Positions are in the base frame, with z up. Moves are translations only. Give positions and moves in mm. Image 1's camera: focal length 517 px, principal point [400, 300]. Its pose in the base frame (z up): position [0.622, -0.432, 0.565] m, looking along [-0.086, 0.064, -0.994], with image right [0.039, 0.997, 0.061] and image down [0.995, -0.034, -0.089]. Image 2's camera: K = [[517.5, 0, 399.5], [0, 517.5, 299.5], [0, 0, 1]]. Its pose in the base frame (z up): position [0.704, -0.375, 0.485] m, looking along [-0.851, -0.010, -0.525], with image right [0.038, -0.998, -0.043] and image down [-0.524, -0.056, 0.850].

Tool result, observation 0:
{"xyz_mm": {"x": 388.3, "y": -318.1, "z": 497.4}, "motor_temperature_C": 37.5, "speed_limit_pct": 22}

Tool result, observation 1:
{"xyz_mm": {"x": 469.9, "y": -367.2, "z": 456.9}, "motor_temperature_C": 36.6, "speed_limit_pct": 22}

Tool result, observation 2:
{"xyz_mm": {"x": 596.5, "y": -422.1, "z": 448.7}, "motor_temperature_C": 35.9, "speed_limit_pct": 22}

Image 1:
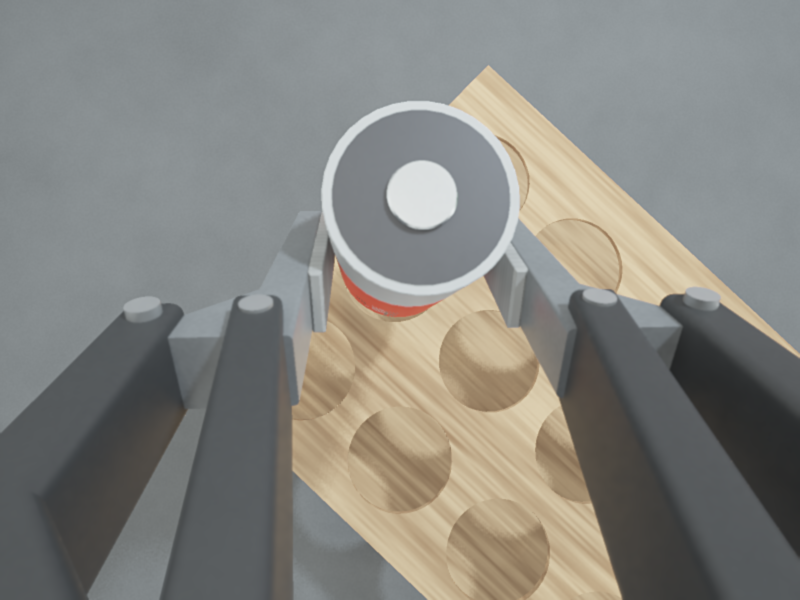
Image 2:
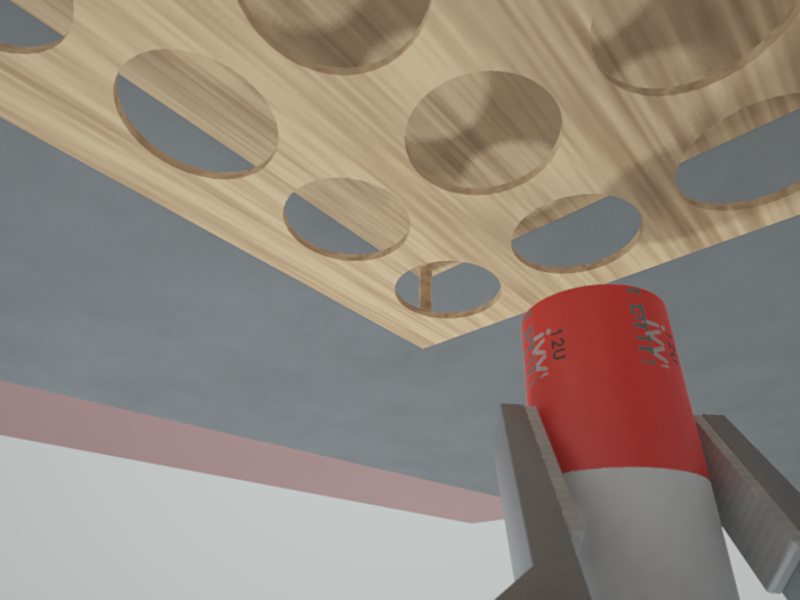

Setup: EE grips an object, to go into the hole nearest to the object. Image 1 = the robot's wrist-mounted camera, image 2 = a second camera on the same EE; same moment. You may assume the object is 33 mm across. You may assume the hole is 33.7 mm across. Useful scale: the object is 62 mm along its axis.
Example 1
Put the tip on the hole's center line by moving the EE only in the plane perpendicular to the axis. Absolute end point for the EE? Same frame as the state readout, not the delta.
{"x": 596.3, "y": -421.8, "z": 448.7}
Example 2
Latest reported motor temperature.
35.9 C
